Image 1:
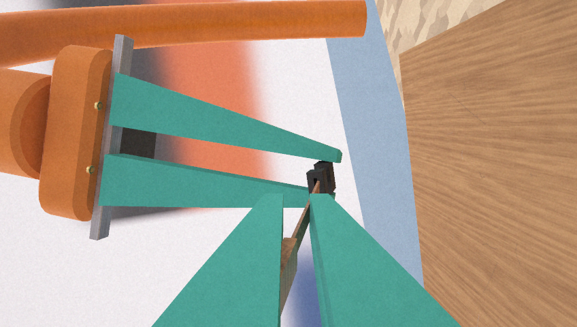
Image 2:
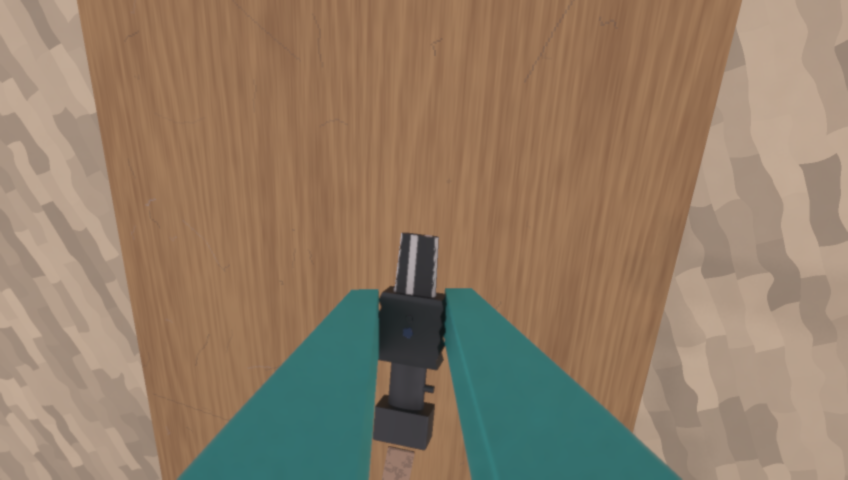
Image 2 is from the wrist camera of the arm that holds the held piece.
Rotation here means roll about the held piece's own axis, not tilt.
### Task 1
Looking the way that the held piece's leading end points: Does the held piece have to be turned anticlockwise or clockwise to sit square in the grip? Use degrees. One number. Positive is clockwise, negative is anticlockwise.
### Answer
-16.4

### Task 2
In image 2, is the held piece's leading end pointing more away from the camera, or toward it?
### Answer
Away

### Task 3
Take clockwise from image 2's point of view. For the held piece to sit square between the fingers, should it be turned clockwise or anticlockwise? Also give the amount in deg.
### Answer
Anticlockwise, 16.4°

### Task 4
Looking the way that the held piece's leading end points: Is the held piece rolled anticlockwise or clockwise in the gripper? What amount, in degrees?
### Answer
Clockwise, 16.4°

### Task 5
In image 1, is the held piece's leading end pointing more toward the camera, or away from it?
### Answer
Toward
